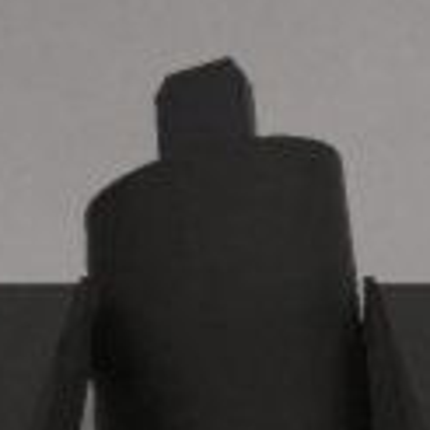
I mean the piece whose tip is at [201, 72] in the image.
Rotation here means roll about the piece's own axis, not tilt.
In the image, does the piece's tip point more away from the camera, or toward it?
away
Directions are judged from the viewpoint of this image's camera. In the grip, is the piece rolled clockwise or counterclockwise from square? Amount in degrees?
counterclockwise, 21 degrees
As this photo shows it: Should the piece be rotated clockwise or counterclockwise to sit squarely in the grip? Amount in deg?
clockwise, 21 degrees
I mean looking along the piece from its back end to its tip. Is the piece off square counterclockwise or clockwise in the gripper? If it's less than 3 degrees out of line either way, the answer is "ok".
counterclockwise
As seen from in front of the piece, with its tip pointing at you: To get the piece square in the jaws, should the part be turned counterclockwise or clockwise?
counterclockwise
